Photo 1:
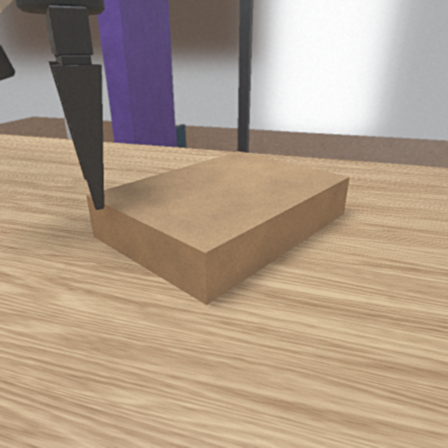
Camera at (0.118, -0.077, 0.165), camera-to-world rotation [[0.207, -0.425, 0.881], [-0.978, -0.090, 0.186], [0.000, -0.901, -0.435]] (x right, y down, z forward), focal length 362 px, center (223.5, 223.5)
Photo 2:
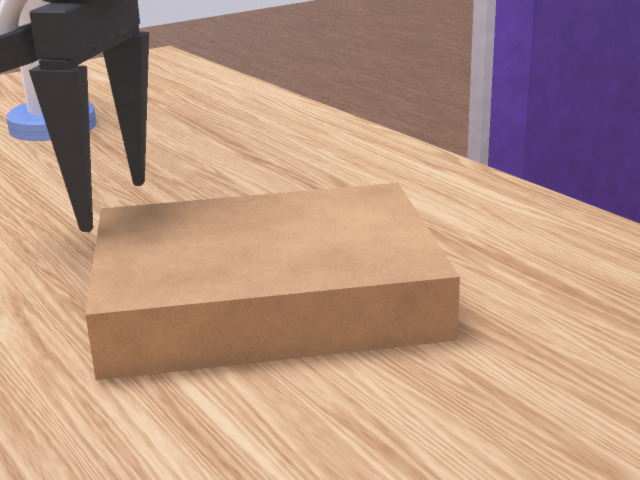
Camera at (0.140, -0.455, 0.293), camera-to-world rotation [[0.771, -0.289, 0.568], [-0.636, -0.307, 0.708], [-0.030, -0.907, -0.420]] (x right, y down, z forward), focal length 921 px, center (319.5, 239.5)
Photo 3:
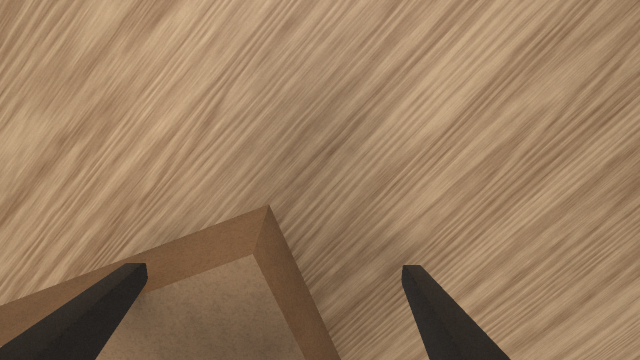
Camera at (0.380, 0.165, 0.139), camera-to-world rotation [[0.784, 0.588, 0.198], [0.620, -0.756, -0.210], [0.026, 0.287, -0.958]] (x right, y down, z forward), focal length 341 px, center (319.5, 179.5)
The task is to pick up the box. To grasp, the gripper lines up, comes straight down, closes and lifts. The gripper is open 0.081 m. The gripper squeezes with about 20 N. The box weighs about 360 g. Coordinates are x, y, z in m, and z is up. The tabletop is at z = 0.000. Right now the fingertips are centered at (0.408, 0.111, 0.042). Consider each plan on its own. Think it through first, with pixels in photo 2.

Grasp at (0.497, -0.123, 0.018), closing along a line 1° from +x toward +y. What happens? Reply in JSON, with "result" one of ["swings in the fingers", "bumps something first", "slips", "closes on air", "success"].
Open fingertips: (391, 338) and (485, 292)
Their height above the table: 0.018 m
Way in: clear.
The fingers overlap it by 0.025 m from their tips.
They meet a corner or a slope.
That's too steep for friction to hold.
Answer: {"result": "slips"}

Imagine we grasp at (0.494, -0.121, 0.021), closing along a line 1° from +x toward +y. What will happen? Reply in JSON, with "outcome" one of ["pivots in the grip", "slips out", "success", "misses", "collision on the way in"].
Open fingertips: (385, 332) and (479, 287)
Their height above the table: 0.021 m
Way in: clear.
The fingers overlap it by 0.022 m from their tips.
They meet a corner or a slope.
That's too steep for friction to hold.
Answer: {"outcome": "slips out"}

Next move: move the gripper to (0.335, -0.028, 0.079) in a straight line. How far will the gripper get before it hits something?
Path of the gripper's tip: (114, 206) to (108, 252)
Height above the table: 0.042 m to 0.079 m
Nothing is in the way.
Answer: All the way
